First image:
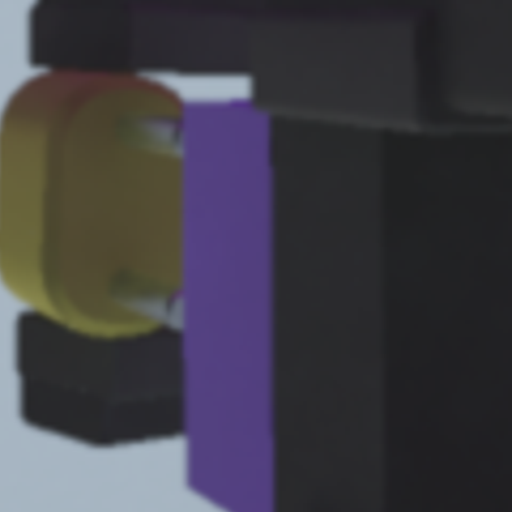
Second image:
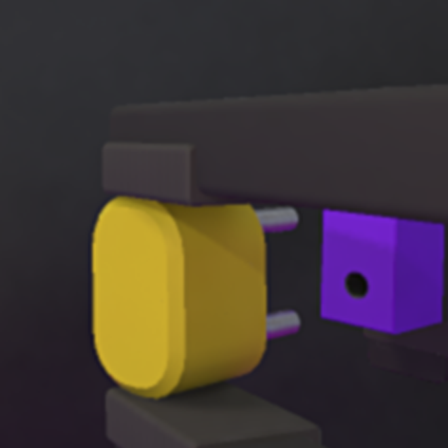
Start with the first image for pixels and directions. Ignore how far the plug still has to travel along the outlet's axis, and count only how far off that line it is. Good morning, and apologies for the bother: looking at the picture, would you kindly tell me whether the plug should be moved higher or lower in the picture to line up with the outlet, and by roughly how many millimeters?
Lower, by 4 mm
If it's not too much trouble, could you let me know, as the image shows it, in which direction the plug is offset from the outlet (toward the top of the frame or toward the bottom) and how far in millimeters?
Toward the top of the frame, 4 mm
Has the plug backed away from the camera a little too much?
Yes
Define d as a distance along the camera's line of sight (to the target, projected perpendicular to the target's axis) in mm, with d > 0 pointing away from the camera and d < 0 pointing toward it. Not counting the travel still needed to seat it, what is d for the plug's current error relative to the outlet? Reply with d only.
3
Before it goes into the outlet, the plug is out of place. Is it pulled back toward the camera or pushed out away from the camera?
Pushed out
